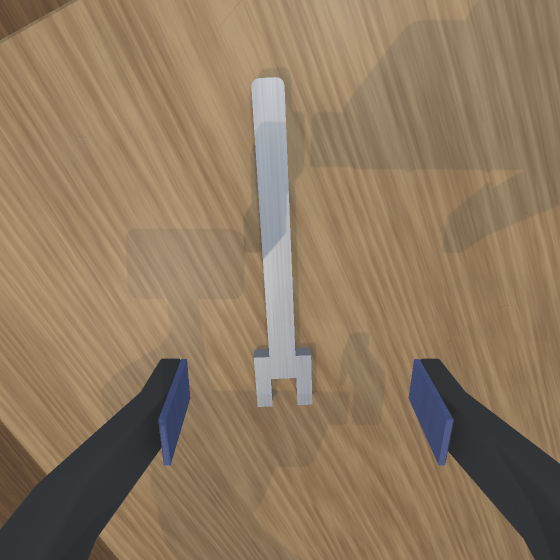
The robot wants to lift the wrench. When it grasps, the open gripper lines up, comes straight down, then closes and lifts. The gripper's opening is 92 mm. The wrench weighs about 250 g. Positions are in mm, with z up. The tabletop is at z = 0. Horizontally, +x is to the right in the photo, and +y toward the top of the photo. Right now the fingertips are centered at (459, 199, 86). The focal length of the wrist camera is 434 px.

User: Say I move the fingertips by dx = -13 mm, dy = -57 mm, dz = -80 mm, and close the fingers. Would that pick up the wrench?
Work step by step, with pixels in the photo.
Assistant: Open fingertips: (199, 380) and (344, 381)
Their height above the table: 6 mm
Way in: clear.
The fingers overlap it by 3 mm from their tips.
Width at the pads: 34 mm
Once gripped, the pads press on it head-on.
Weight: about 250 g
Center of mass: (278, 277), 68 mm horizontally from the middle of where it's gripped
The pads can hold that.
Answer: Yes.

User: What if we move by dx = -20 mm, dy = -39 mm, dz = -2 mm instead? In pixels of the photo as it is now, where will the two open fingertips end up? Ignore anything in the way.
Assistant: (153, 448) and (356, 448)

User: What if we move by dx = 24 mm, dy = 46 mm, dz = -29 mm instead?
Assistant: (248, 251) and (459, 251)

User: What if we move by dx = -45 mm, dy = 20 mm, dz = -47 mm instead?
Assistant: (112, 289) and (297, 289)

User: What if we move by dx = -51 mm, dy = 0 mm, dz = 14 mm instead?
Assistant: (48, 401) and (288, 401)
